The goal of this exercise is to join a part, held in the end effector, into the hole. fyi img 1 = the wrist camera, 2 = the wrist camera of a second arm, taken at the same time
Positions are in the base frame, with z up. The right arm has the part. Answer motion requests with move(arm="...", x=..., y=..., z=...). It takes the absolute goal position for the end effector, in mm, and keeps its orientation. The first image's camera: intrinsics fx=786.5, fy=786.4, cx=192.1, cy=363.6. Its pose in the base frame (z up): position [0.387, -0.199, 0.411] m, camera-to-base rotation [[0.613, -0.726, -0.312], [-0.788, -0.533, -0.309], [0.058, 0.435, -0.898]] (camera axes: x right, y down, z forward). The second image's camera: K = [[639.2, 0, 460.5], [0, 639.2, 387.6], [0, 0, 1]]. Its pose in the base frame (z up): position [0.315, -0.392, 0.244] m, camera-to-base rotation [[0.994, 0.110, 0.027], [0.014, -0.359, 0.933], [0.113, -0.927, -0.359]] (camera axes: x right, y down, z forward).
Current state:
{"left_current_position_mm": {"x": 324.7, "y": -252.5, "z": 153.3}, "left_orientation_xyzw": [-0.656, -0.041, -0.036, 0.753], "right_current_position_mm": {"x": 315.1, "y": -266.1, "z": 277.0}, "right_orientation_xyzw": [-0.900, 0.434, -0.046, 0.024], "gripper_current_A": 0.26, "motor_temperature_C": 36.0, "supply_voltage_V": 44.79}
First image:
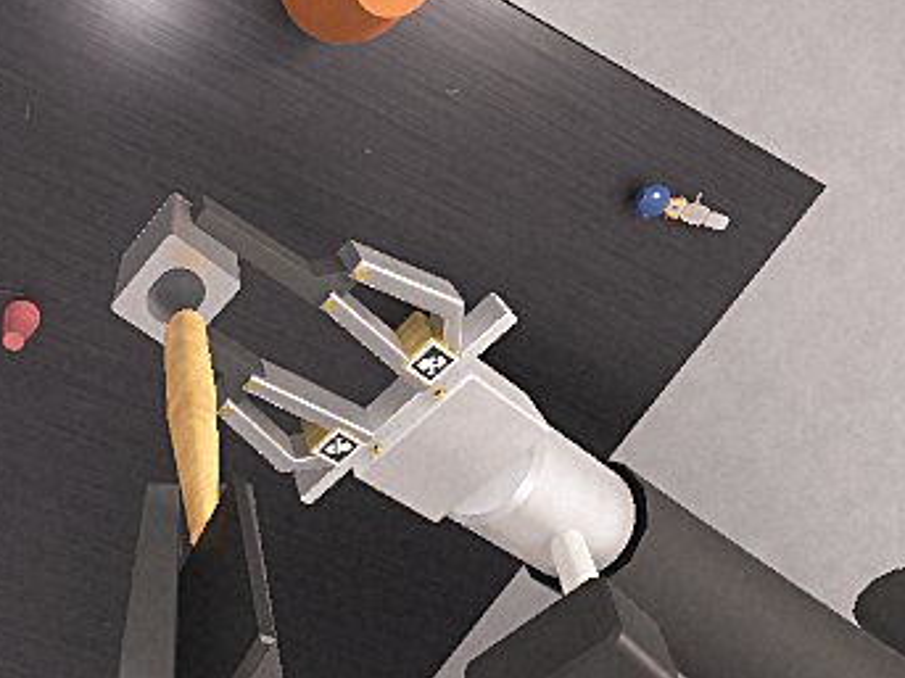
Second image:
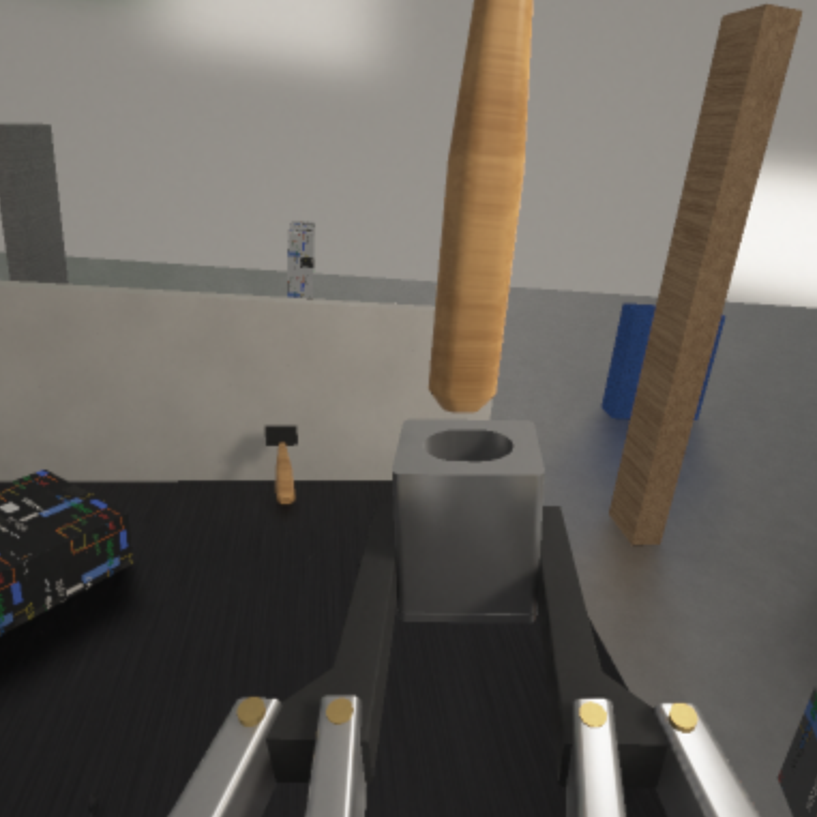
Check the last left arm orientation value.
[-0.656, -0.041, -0.036, 0.753]
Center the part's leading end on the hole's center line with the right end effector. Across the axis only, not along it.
move(arm="right", x=316.9, y=-261.2, z=277.2)
